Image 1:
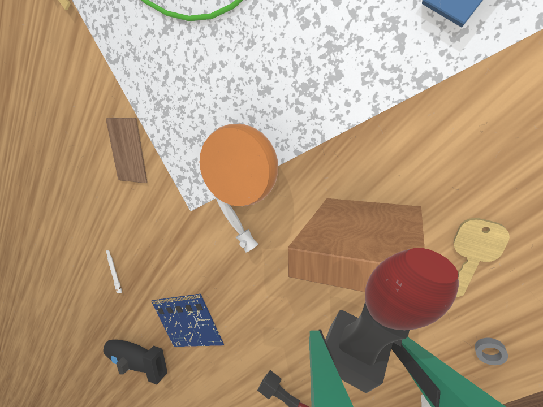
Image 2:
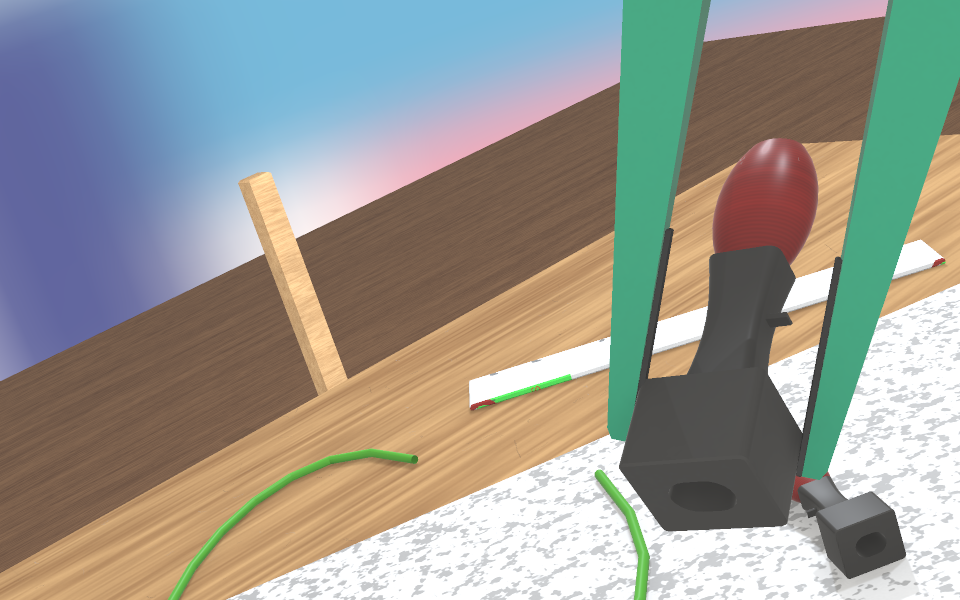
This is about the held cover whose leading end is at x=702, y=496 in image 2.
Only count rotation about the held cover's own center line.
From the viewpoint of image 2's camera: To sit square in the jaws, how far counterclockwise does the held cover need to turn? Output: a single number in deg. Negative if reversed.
-28
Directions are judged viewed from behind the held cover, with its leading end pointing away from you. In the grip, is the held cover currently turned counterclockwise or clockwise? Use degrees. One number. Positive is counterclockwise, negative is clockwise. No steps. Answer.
-28
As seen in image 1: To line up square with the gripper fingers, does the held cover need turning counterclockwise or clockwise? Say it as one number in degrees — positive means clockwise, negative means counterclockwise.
-28
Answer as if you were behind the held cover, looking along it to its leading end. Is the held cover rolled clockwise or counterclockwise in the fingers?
Clockwise
